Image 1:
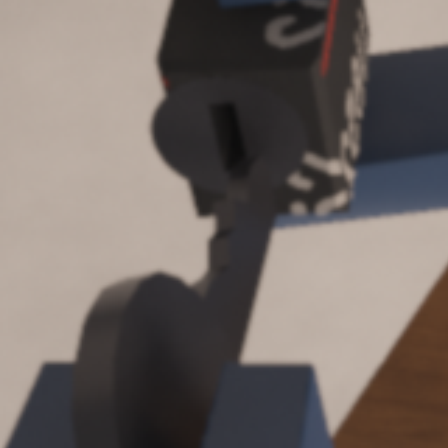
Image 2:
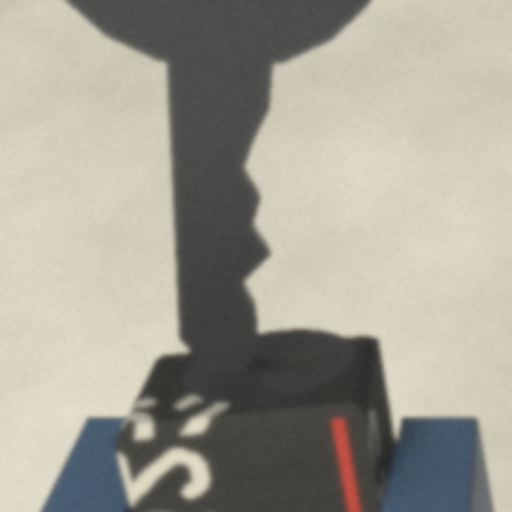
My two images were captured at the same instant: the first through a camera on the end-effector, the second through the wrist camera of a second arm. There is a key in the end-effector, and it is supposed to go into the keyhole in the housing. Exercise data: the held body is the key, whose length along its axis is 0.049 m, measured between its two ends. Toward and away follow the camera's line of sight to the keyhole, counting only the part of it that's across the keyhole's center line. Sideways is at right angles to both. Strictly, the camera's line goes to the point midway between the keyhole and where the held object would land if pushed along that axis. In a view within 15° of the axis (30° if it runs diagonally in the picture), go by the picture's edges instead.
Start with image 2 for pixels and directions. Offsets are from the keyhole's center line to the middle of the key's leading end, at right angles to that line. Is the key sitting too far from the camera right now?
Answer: No
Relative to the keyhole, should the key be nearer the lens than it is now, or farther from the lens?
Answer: Farther
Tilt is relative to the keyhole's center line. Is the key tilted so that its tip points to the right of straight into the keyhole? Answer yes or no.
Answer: no
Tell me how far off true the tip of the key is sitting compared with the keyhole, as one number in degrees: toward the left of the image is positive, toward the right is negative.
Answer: 9°
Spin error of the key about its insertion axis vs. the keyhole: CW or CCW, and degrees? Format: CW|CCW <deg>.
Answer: CCW 13
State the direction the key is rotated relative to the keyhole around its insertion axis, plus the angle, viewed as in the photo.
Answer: counterclockwise, 13°
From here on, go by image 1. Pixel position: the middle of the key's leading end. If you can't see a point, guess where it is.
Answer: (256, 167)
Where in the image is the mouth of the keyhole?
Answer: (229, 137)
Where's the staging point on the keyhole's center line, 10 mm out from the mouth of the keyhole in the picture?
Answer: (213, 217)
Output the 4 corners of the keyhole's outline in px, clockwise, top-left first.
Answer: (207, 103), (234, 102), (250, 170), (224, 171)
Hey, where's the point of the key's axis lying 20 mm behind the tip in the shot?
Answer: (217, 307)
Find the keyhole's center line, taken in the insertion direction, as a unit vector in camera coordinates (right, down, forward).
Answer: [-0.04, -0.70, 0.71]
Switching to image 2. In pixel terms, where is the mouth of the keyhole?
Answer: (270, 364)
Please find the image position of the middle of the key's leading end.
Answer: (230, 368)
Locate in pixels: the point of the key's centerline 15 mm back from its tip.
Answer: (224, 185)
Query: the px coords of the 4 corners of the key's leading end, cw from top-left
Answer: (214, 363), (243, 362), (245, 372), (215, 374)
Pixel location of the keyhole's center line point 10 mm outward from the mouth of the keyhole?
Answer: (247, 248)
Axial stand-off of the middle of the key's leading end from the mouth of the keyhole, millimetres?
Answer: 1.0 mm
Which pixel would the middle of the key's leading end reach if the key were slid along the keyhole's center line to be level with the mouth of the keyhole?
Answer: (232, 379)
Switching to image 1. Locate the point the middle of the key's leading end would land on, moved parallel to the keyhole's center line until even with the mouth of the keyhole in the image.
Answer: (257, 159)
